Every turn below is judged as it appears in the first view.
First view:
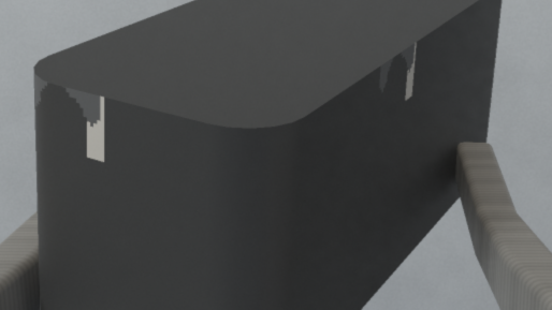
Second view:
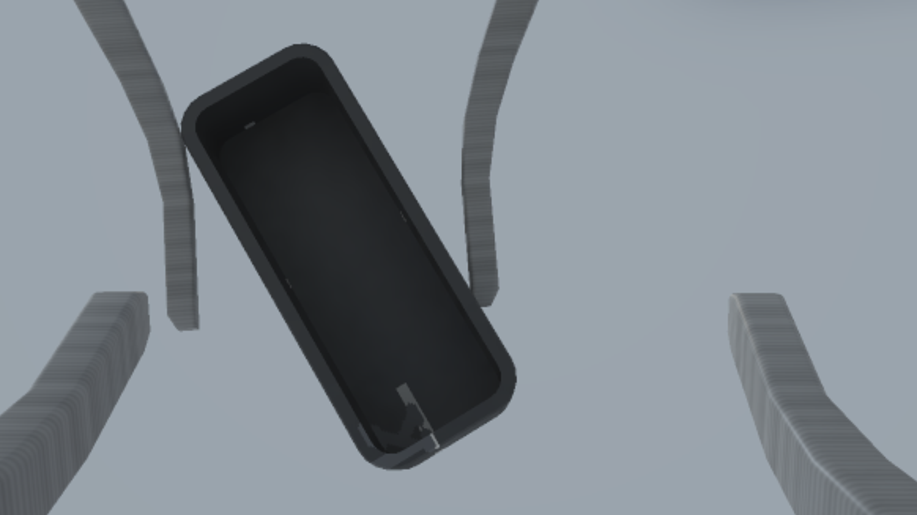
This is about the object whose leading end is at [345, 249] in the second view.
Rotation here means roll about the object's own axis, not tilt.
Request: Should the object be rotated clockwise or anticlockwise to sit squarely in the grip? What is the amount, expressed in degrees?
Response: 26° anticlockwise
